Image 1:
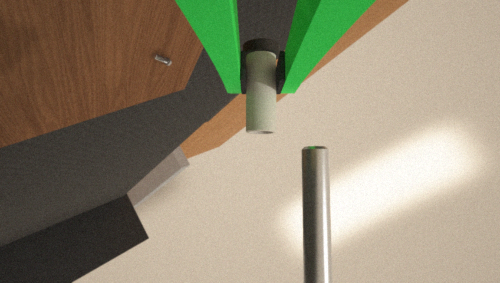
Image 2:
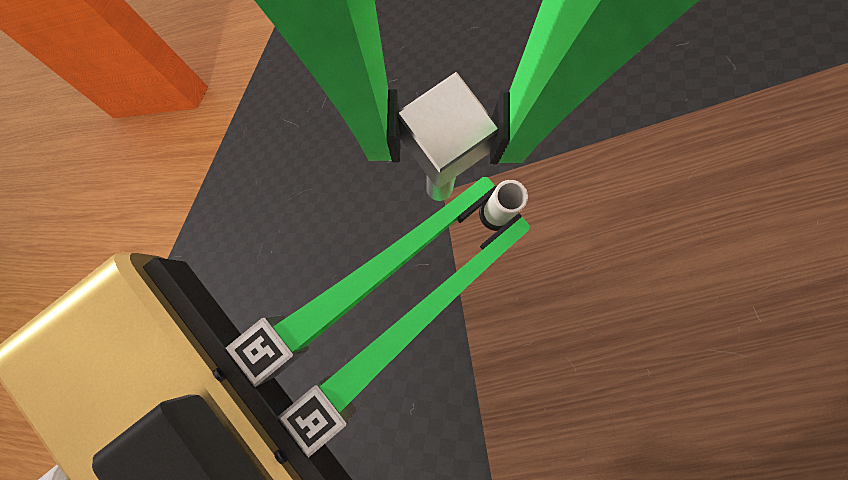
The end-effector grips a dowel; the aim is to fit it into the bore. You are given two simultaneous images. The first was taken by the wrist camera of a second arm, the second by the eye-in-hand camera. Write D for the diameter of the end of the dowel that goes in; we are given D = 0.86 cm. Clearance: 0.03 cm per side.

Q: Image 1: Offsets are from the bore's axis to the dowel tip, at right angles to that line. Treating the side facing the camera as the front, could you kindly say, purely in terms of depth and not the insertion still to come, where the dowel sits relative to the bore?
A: In front of it
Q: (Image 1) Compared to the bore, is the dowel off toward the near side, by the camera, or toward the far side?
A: Toward the near side, 16.0 mm.
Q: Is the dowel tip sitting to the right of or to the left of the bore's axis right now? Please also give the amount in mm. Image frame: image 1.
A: Right, 18.5 mm
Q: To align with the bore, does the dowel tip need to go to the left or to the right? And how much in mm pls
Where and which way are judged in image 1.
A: Left, 18.5 mm
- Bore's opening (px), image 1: (261, 132)
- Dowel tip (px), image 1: (315, 146)
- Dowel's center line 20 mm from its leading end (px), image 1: (316, 211)
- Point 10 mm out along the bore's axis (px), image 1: (261, 159)
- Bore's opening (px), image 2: (511, 196)
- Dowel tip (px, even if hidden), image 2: (439, 188)
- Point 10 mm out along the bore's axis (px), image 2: (516, 189)
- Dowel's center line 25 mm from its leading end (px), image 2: (441, 168)
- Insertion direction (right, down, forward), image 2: [0.00, 0.14, 0.99]
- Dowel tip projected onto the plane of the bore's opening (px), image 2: (438, 192)
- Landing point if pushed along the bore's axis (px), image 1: (314, 125)
